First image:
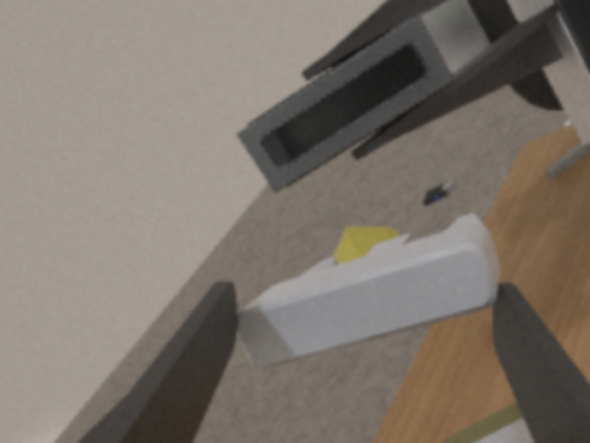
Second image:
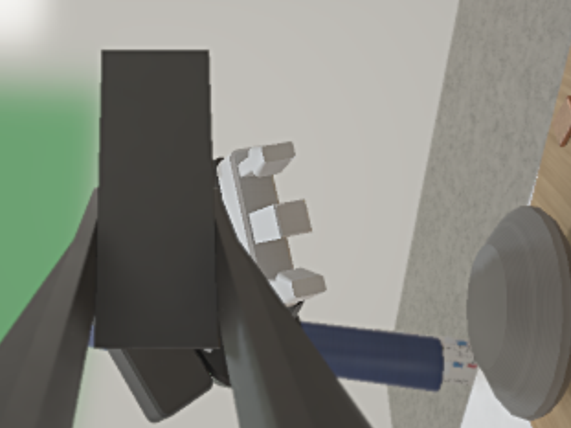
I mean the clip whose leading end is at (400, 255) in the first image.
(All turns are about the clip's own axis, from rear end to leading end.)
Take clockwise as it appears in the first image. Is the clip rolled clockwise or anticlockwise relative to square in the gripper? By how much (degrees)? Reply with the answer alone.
anticlockwise, 21°
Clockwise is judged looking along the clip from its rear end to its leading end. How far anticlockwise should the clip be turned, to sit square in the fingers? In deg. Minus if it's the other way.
-21
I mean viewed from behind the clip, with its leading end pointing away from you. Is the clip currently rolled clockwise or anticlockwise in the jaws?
anticlockwise
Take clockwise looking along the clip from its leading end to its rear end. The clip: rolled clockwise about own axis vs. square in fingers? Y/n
yes
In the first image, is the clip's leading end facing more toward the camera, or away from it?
away
